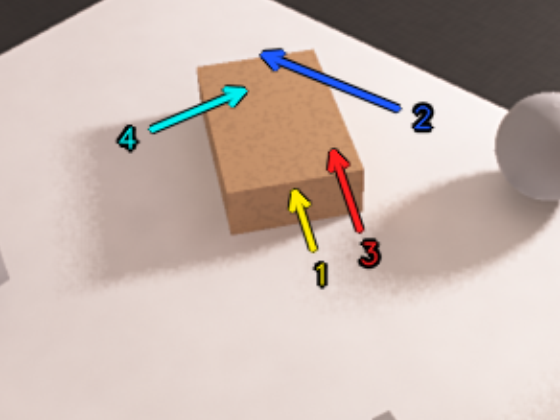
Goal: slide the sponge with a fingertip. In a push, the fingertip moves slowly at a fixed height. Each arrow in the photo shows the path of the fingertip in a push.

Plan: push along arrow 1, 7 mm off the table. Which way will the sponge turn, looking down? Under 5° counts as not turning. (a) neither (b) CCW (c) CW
a
